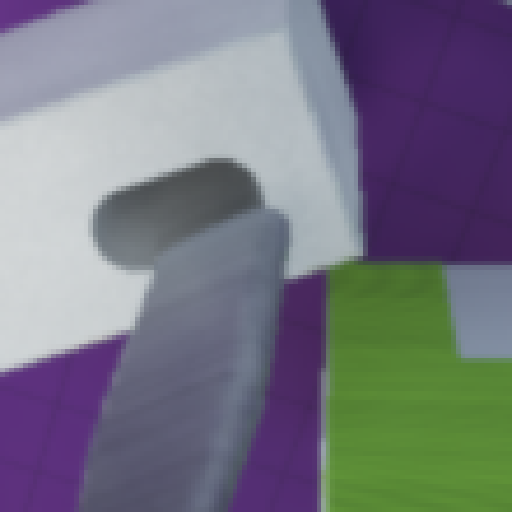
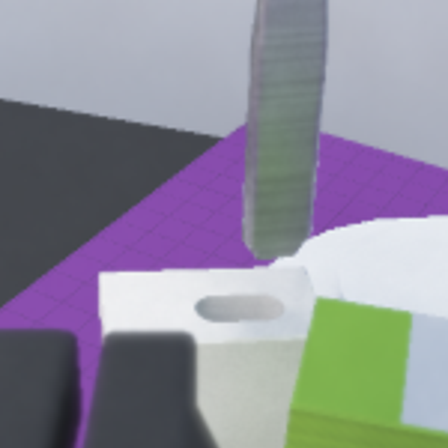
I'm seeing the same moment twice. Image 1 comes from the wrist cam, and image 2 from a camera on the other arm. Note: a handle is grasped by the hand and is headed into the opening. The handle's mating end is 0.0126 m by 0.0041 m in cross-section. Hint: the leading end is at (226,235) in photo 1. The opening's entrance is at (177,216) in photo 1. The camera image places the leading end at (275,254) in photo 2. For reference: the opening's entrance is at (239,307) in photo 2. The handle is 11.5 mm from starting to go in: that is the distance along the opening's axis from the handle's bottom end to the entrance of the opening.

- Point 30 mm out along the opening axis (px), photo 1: (146,338)
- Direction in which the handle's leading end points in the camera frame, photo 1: [0.05, -0.50, 0.87]
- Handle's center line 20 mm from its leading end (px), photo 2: (282,154)
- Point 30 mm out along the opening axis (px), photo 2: (251,163)
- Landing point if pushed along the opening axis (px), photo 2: (269,306)
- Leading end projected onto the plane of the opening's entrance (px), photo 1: (233,195)
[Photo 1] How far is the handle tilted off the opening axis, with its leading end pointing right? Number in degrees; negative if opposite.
2.0
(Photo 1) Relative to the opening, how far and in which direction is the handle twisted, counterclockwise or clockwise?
It's twisted 6.2° counterclockwise.
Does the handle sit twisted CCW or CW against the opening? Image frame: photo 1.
It sits twisted 6.2° CCW.
